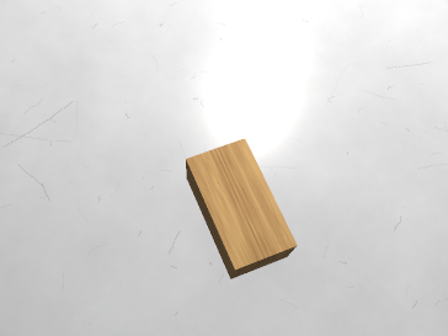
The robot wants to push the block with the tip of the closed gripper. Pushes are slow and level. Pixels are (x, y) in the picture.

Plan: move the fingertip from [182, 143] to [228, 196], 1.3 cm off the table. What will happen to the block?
It slides along with almost no turn.
